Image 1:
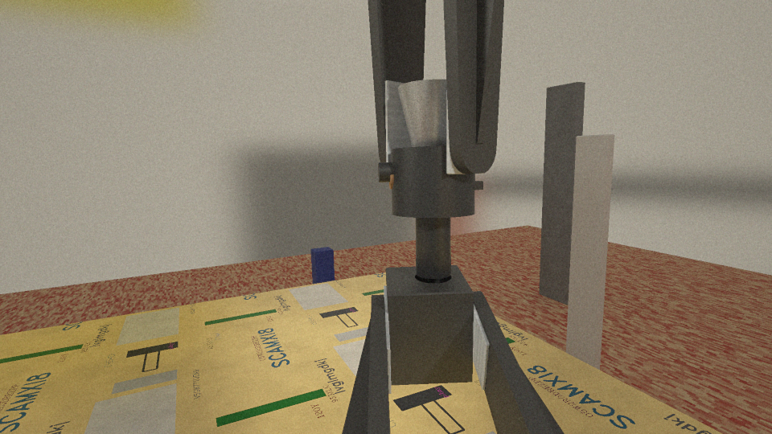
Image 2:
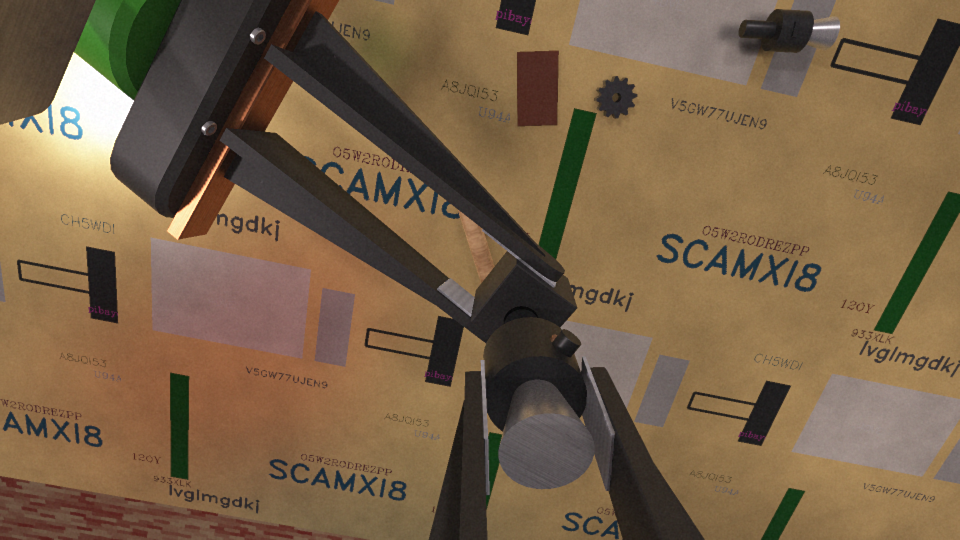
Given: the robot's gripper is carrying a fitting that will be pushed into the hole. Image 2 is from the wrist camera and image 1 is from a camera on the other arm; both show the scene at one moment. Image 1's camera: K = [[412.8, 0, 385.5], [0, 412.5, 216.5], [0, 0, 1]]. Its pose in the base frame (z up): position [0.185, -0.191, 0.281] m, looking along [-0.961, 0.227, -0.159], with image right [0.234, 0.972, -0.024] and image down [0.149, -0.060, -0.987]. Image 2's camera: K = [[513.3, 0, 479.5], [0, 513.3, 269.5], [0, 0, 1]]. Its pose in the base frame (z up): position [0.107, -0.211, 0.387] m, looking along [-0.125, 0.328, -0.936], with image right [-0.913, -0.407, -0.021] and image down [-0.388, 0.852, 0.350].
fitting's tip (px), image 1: (433, 274)
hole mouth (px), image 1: (433, 276)
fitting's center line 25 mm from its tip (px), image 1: (432, 193)
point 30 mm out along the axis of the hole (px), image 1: (432, 179)
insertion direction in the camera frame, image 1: [0.03, 0.98, 0.21]
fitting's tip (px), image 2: (521, 323)
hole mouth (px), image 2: (521, 322)
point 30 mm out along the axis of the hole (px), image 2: (523, 371)
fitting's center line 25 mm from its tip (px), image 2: (530, 369)
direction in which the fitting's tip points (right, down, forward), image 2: [-0.02, -0.39, 0.92]
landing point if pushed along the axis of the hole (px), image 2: (521, 323)
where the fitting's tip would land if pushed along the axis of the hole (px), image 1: (433, 276)
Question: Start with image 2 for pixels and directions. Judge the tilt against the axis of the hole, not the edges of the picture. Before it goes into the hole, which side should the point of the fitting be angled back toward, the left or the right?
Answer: It should be angled back toward the right.
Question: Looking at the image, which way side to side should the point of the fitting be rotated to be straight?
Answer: Right
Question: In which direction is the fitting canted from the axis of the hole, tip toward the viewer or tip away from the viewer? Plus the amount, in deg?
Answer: 4.5° toward
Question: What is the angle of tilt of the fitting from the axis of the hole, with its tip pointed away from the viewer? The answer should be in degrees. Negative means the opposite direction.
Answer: -4.5
